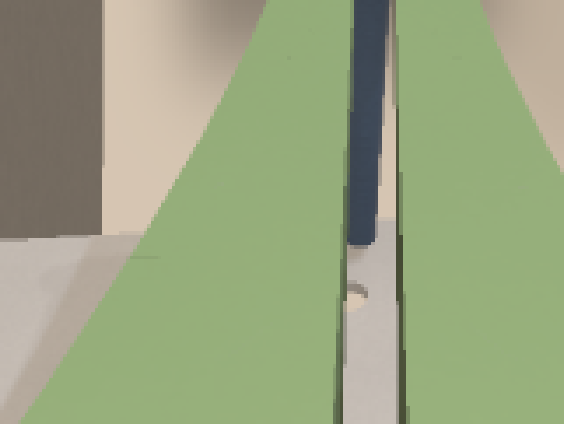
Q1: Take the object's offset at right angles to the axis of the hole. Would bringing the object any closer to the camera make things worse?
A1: No
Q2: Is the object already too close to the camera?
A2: No
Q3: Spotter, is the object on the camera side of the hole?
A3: No
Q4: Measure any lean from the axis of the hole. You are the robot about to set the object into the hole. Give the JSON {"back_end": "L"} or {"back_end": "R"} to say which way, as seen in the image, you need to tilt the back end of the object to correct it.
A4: {"back_end": "L"}
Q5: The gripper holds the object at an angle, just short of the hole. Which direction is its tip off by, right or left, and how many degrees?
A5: Left, 5 degrees
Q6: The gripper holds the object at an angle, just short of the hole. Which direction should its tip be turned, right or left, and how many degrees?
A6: Right, 5 degrees
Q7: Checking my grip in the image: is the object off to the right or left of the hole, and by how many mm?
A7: Right, 2 mm
